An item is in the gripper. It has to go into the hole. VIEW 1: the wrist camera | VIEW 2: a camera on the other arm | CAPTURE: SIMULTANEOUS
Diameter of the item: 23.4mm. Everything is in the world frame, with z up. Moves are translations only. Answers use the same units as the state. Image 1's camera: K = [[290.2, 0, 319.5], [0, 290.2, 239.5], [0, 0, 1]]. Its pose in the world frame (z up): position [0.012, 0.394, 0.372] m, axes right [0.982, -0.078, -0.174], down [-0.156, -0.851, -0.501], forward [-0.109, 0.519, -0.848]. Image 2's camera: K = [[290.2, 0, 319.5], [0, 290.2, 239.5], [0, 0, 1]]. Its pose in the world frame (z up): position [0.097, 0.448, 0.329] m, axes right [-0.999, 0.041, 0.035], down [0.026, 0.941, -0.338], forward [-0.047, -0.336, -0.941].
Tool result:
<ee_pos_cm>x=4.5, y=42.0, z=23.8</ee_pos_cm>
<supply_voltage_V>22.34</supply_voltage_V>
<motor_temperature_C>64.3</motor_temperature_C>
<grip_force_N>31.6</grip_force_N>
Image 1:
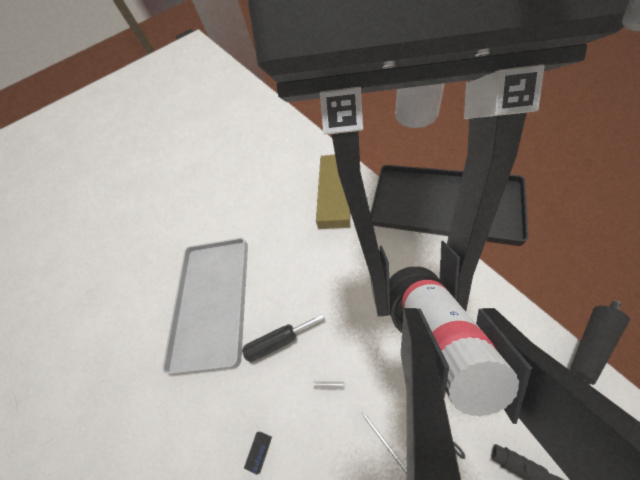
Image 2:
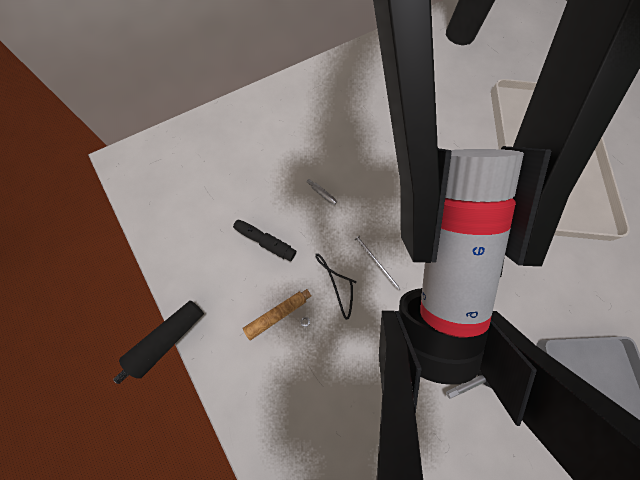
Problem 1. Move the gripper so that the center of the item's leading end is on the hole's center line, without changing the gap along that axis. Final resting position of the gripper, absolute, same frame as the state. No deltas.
x=4.4, y=41.4, z=23.1
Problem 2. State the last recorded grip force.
31.6 N
